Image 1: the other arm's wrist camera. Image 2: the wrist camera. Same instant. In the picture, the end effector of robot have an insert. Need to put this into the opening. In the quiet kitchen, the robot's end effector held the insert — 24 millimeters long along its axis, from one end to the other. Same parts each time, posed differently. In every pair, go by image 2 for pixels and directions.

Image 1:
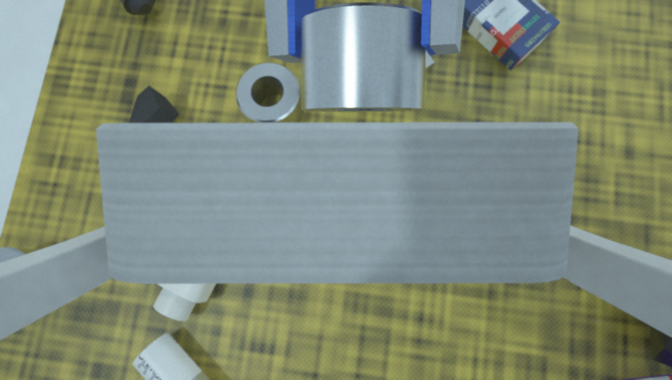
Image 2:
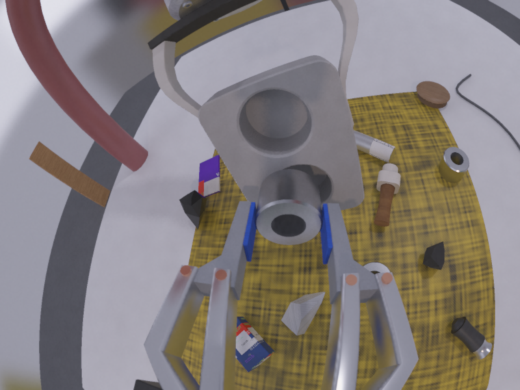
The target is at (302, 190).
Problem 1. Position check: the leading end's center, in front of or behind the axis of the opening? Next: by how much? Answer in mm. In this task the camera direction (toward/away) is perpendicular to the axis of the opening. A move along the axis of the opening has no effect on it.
1.5 mm in front

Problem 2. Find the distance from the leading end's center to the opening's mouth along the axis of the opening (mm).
4.1

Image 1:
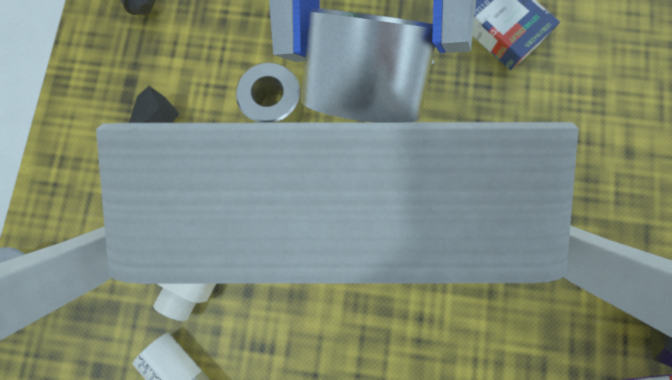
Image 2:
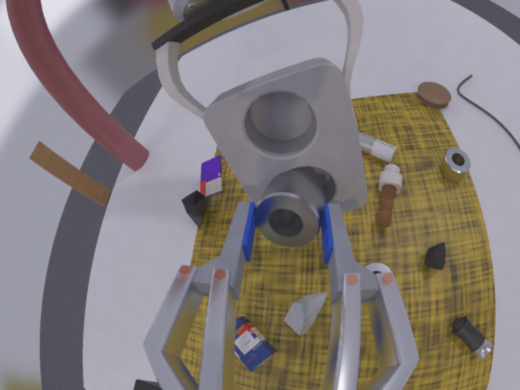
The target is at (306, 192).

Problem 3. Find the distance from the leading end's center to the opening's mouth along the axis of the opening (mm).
4.7

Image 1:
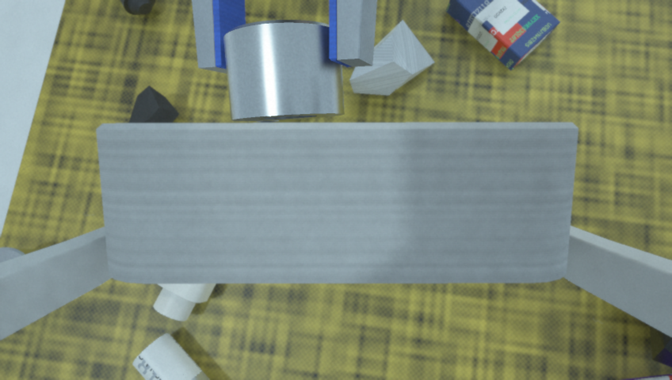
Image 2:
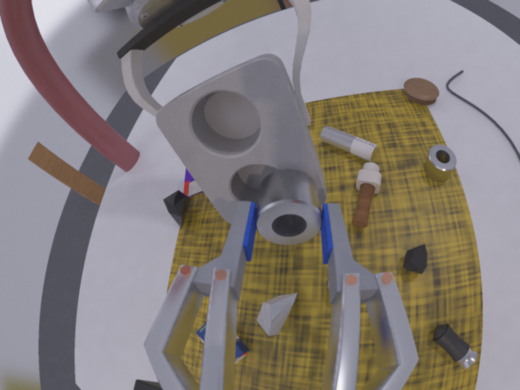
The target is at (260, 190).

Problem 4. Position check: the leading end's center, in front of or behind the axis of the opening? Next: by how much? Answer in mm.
1.8 mm in front

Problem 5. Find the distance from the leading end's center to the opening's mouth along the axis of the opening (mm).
2.1

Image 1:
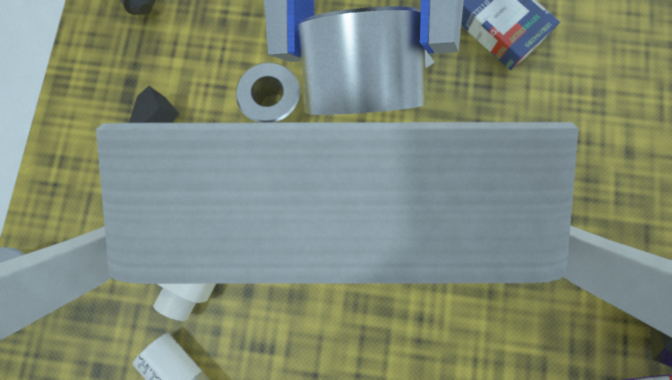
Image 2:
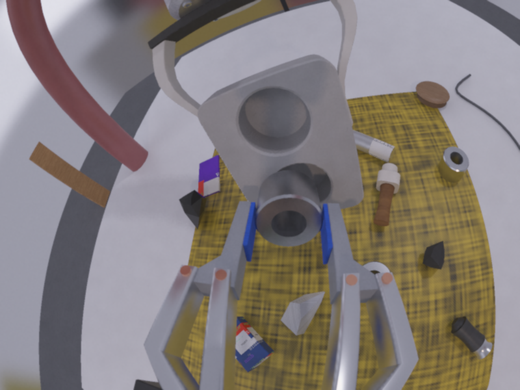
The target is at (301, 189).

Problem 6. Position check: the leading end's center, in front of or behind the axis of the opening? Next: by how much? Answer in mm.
1.0 mm behind

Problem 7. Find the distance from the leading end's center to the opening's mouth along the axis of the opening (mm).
4.7

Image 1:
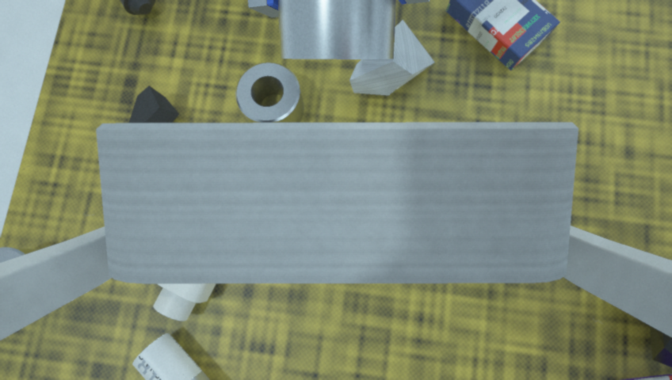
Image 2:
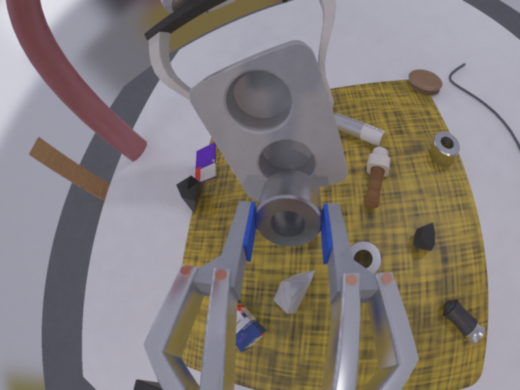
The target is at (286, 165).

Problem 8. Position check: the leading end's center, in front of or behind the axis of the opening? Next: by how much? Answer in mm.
7.0 mm behind

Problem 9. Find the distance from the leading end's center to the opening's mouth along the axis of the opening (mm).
19.9
